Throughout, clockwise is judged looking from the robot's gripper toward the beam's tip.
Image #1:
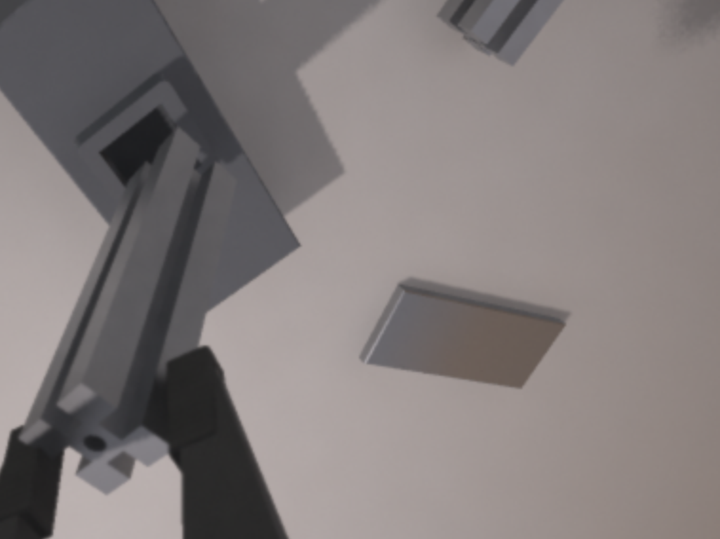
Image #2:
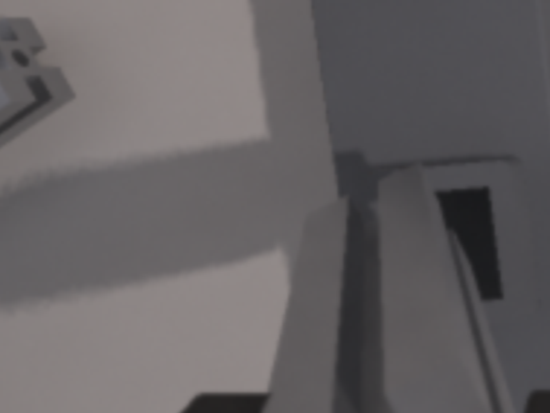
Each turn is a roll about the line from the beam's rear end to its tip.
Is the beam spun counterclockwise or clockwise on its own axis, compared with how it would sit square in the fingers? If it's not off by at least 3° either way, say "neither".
Counterclockwise
